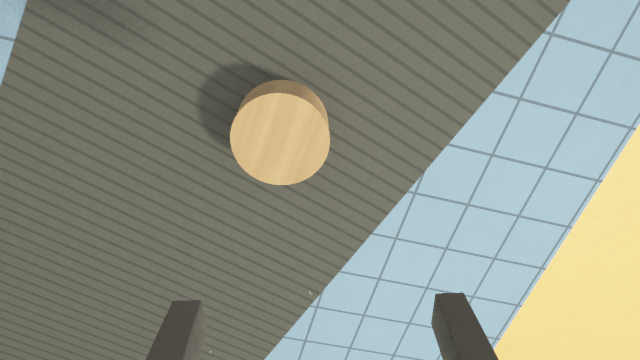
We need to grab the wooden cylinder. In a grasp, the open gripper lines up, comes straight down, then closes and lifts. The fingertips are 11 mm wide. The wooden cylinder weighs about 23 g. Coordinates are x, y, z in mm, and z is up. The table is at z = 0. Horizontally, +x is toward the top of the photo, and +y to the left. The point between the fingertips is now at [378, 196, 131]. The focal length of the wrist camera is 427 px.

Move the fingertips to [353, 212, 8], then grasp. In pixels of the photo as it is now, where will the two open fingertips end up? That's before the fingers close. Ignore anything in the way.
[229, 175] and [337, 172]

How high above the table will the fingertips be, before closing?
8 mm

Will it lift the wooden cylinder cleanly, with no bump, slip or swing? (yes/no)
no
